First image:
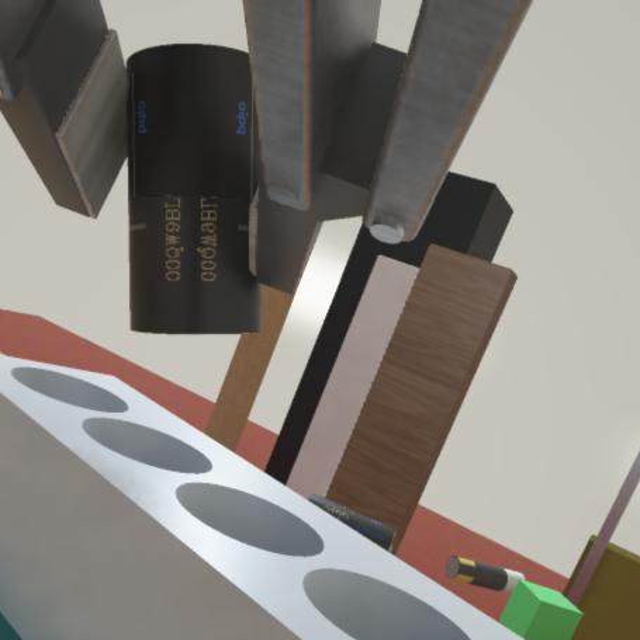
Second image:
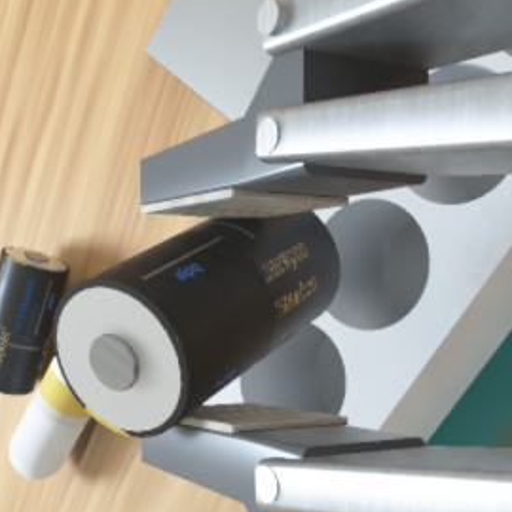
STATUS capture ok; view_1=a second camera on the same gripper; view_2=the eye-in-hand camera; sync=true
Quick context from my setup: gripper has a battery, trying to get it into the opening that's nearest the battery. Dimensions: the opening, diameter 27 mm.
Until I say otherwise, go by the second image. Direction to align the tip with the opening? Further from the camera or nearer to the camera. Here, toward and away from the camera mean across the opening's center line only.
nearer
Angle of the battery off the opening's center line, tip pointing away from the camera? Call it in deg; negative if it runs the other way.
3
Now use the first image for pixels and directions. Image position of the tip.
(195, 331)
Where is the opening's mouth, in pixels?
(148, 444)
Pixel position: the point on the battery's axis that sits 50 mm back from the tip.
(195, 64)
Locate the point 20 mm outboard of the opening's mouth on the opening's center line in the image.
(182, 349)
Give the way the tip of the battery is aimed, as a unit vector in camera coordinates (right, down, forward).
[-0.01, 0.99, 0.17]
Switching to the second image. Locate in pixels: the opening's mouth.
(368, 264)
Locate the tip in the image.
(279, 260)
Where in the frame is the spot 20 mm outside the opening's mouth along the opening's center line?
(318, 260)
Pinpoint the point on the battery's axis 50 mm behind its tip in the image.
(116, 361)
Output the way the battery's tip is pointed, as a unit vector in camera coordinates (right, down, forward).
[0.54, -0.36, 0.76]
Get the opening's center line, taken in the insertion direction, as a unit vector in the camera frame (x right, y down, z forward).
[0.60, -0.02, 0.80]
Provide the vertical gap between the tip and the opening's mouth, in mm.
23.5 mm
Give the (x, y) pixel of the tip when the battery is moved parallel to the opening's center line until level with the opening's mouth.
(340, 265)
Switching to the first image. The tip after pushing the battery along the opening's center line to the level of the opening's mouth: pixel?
(157, 438)
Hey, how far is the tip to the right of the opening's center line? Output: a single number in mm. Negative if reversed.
1.3
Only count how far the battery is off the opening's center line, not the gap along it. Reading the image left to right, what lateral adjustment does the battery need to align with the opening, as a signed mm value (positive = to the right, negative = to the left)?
-1.3 mm
